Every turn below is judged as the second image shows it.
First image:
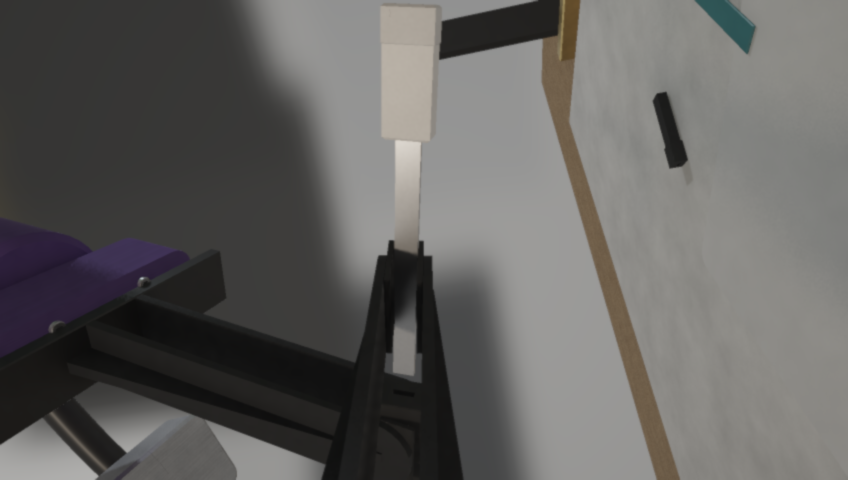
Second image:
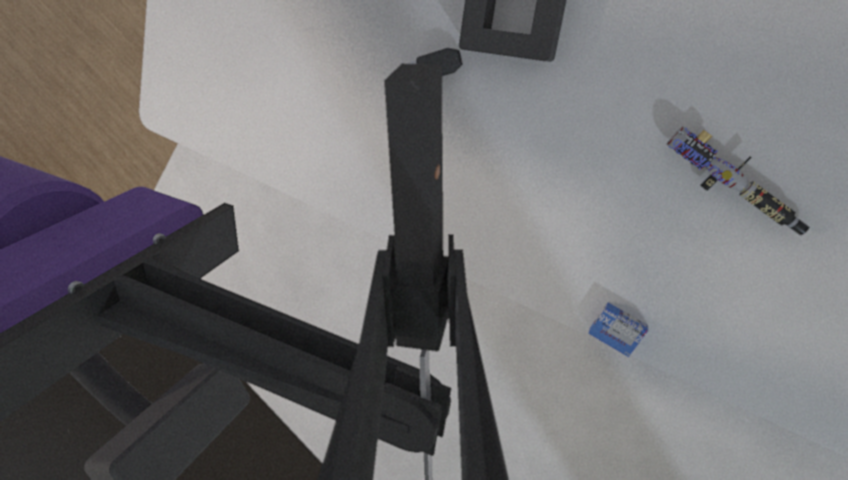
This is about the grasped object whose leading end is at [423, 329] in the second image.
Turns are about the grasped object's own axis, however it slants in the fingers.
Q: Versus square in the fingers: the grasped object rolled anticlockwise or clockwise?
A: clockwise
